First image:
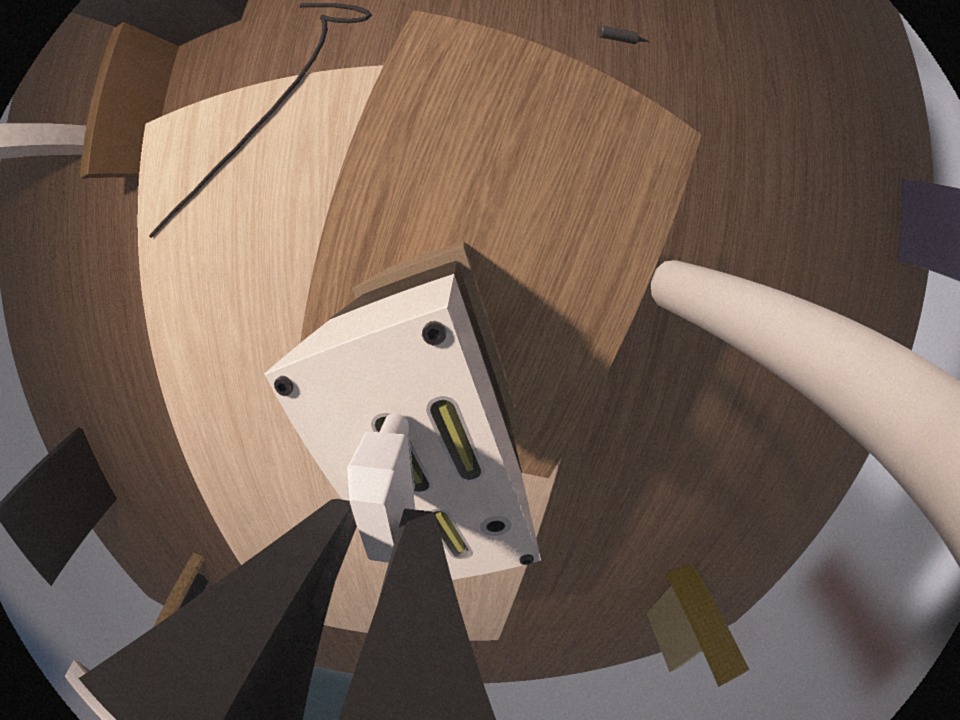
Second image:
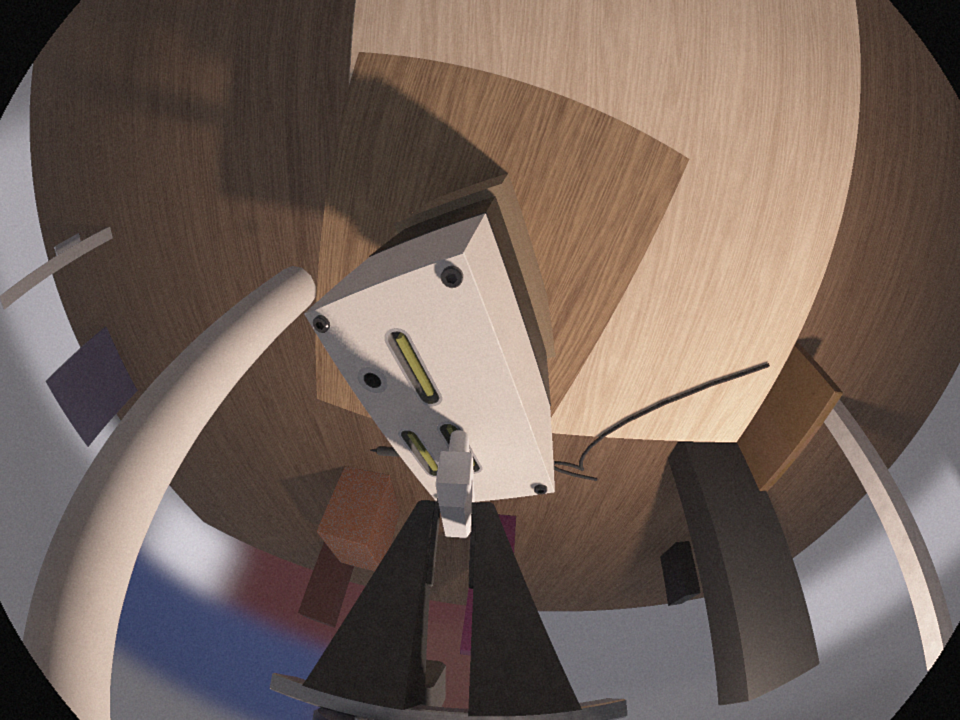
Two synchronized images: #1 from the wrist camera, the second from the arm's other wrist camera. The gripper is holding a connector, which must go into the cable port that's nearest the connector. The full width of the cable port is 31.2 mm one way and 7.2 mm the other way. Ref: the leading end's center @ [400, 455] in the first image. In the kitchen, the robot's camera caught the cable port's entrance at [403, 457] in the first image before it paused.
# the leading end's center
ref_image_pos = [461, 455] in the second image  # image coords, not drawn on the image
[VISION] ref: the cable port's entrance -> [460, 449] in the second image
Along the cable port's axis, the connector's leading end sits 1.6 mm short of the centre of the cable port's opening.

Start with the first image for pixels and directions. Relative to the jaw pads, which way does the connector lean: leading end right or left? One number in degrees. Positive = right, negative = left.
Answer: -1
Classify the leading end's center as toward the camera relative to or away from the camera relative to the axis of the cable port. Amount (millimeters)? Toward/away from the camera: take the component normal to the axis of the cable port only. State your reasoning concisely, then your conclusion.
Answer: The first image: leading end at [400, 455], cable port at [403, 457]
The second image: leading end at [461, 455], cable port at [460, 449]
Let g be the gap along the axis, d the offset away from the first image's camera, and s the offset to the right in the first image
s ≈ -0.8 mm
In the first image it looks -0.2 mm out along the axis: 0.64 g + 0.77 d = -0.2
In the second image it looks 2.3 mm out along the axis: 0.78 g - 0.62 d - 0.06 s = 2.3
Solving: g = 1.6 mm, d = -1.6 mm
So: toward, 1.6 mm
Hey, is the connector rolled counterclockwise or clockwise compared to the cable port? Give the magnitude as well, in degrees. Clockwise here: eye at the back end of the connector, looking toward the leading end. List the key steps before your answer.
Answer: Across its leading end, its midline runs from [390, 454] to [411, 456]
Matched to the cable port, that would run from [391, 457] to [410, 453]
So it's rolled about 20° clockwise
So: clockwise, 20 deg
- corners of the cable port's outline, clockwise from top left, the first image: [371, 420], [392, 414], [432, 488], [412, 493]
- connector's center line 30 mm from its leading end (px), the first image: [376, 531]
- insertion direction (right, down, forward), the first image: [-0.06, -0.38, 0.92]
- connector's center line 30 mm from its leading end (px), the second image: [454, 520]
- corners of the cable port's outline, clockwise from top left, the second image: [436, 425], [454, 422], [482, 470], [466, 472]
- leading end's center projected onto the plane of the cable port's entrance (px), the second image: [461, 452]
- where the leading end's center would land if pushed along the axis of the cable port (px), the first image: [401, 452]
